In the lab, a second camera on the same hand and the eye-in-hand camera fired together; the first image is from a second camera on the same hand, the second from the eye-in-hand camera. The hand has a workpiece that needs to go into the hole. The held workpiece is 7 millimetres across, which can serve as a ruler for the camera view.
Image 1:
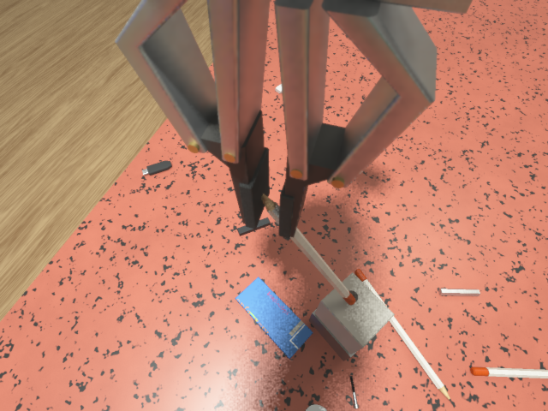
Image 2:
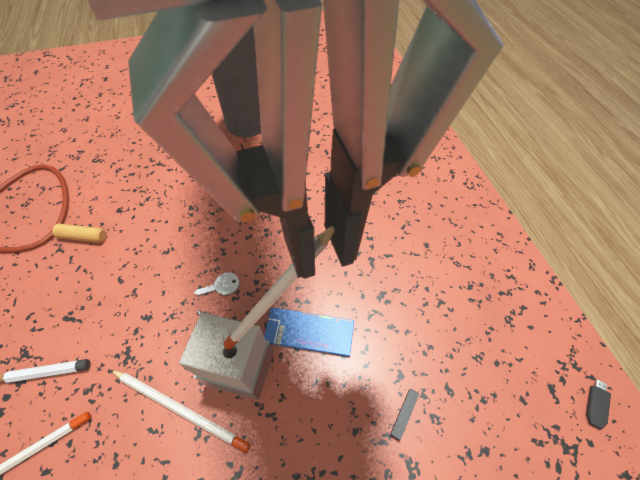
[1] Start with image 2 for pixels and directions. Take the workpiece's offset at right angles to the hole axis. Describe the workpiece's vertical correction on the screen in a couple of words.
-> Move it down
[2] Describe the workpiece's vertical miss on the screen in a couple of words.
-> Too far up
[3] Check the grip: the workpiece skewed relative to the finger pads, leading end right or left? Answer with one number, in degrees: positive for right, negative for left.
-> -33
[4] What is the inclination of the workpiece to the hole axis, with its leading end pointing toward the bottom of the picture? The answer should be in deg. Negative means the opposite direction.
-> 9
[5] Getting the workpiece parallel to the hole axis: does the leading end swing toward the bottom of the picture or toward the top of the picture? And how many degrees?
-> Up, 9°
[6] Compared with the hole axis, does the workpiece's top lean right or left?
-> Right
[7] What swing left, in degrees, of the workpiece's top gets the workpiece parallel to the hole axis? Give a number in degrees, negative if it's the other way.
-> 31
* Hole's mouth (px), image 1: x=352, y=296
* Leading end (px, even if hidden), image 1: x=351, y=301
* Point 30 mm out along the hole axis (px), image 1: x=361, y=284
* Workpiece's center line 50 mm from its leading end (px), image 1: x=326, y=271
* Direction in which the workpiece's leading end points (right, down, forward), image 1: [0.51, 0.61, 0.61]
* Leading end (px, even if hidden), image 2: x=227, y=344
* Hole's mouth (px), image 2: x=229, y=351
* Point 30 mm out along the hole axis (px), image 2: x=219, y=338
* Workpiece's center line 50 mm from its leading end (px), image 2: x=257, y=311
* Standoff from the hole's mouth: 1.5 mm
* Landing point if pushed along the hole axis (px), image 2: x=228, y=345
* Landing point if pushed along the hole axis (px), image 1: x=351, y=301
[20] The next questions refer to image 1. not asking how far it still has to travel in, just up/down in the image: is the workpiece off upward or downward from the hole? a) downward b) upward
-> a
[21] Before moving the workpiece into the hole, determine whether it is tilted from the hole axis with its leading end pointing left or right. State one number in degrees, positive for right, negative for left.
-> 30
